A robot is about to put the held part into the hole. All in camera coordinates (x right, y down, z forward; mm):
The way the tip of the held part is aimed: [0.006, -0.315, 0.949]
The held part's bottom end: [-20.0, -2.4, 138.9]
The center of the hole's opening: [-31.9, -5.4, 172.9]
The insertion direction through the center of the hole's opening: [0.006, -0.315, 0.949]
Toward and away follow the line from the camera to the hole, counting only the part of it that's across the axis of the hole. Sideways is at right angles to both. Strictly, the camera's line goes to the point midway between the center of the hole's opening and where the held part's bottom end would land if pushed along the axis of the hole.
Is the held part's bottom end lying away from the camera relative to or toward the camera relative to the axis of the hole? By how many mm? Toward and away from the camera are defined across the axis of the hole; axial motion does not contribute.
Toward, 13.0 mm

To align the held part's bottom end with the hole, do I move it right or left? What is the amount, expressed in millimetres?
Left, 6.5 mm

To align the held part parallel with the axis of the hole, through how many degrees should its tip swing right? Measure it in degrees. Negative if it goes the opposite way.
0
